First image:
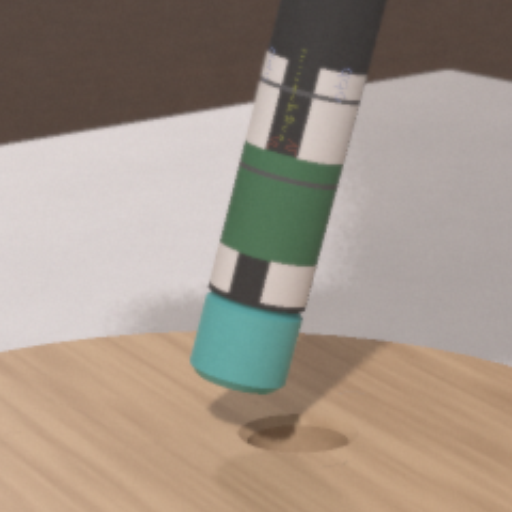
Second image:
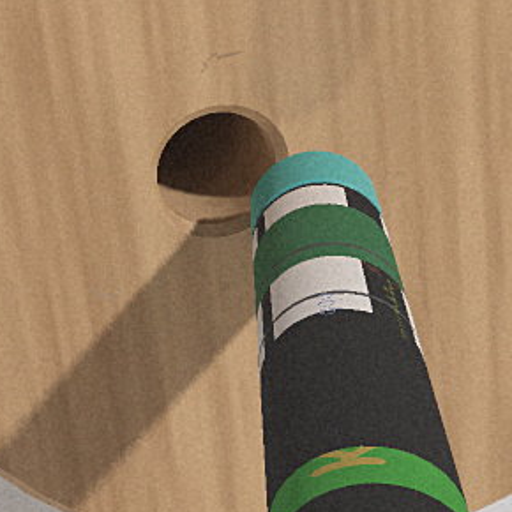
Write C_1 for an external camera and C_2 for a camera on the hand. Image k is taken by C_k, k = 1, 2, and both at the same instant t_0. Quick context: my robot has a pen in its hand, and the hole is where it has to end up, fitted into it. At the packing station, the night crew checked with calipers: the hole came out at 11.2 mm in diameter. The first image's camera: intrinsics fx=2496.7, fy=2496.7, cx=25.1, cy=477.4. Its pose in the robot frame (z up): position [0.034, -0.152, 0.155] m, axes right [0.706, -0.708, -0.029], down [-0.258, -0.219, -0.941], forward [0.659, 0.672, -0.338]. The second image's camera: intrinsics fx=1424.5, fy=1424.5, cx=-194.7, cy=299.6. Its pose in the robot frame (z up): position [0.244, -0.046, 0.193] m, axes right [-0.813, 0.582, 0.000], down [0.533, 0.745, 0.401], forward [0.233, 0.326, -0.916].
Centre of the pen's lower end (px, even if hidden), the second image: [312, 204]
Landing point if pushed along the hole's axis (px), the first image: [235, 435]
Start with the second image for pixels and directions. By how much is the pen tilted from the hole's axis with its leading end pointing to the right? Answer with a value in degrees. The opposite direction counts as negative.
15
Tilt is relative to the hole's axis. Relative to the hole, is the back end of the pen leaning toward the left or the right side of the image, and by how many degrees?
Toward the left side, 15 degrees
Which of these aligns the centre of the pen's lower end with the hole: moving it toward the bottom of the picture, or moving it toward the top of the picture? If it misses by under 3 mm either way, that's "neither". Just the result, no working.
neither
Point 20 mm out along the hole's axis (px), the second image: [284, 251]
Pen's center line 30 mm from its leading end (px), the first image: [304, 112]
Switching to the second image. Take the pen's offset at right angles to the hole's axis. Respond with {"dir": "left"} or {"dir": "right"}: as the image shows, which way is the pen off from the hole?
{"dir": "right"}
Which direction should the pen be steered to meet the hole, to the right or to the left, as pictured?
It should be steered to the left.
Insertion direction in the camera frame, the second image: [0.00, -0.40, 0.92]
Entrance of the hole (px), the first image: [298, 433]
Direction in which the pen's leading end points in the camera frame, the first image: [-0.22, 0.94, 0.28]
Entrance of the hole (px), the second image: [218, 172]
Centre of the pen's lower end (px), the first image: [235, 381]
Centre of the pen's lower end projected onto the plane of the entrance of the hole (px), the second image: [290, 181]
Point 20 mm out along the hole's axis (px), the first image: [299, 256]
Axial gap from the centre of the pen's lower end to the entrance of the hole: 6.3 mm
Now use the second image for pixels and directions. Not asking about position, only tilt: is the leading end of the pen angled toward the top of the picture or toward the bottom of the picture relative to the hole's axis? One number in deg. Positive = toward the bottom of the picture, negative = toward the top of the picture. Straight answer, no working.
-1
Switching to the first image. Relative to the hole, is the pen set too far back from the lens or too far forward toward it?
Too far forward toward the lens, 0.9 mm.
